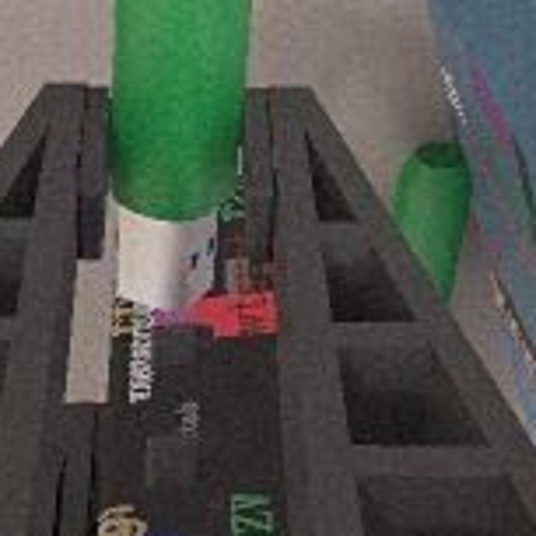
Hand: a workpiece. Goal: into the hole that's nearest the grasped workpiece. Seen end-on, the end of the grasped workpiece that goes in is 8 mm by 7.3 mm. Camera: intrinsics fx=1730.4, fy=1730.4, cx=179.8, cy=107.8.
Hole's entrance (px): (181, 459)
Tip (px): (167, 289)
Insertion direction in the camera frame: [0.12, 0.88, 0.47]
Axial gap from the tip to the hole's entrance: 22.0 mm
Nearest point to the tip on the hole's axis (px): (154, 290)
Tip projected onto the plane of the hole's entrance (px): (193, 458)

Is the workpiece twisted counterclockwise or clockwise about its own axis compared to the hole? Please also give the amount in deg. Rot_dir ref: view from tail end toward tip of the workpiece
Clockwise, 29 degrees

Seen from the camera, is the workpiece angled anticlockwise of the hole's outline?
No

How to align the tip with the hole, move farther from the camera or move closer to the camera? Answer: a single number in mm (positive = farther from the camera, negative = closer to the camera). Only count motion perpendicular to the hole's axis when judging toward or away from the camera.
0.2

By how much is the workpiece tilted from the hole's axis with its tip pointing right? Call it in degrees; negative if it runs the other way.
-10

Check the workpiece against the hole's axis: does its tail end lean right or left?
Right

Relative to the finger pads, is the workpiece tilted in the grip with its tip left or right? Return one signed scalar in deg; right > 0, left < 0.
-2
